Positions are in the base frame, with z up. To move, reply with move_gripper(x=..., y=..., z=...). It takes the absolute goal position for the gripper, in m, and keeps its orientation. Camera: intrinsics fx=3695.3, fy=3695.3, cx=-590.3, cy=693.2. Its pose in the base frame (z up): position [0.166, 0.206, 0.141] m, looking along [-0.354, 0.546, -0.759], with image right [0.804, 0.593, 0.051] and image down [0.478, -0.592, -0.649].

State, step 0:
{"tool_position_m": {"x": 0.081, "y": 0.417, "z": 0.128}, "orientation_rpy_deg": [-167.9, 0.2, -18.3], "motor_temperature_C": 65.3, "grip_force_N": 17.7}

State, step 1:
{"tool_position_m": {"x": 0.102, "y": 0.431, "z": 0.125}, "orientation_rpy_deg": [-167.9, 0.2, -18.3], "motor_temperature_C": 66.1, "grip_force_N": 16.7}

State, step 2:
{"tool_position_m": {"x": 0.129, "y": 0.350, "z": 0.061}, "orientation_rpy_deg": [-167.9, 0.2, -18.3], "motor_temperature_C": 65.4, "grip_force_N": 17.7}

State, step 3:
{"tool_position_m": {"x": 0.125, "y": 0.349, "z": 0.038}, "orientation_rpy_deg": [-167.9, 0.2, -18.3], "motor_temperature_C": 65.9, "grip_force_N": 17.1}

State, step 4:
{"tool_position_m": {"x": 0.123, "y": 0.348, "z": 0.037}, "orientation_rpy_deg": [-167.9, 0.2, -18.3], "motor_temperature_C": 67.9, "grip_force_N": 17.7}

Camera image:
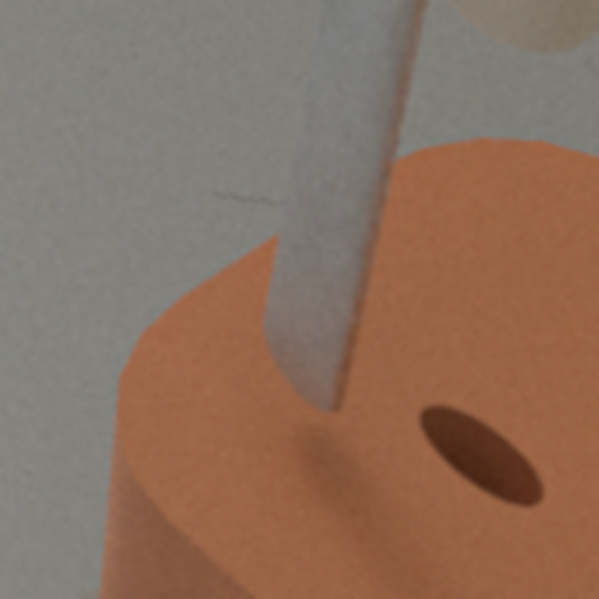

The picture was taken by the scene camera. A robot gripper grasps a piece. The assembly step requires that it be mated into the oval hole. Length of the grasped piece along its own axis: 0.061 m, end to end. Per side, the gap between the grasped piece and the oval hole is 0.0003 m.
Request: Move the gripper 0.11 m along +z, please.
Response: move_gripper(x=0.123, y=0.348, z=0.147)
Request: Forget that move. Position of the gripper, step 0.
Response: {"x": 0.081, "y": 0.417, "z": 0.128}
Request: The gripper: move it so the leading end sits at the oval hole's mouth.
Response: move_gripper(x=0.133, y=0.351, z=0.033)
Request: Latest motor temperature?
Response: 67.9 C
